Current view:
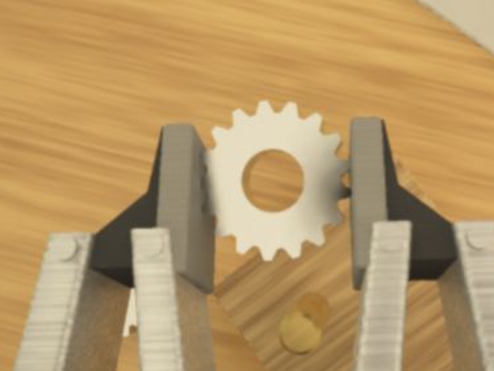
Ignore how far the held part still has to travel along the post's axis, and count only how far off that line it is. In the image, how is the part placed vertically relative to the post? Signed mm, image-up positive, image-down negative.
+33 mm
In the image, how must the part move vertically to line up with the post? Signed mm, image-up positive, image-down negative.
-33 mm
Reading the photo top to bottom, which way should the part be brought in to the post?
Toward the bottom
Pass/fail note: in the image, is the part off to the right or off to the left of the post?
Off to the left
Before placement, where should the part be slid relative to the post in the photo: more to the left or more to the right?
It should be slid more to the right.
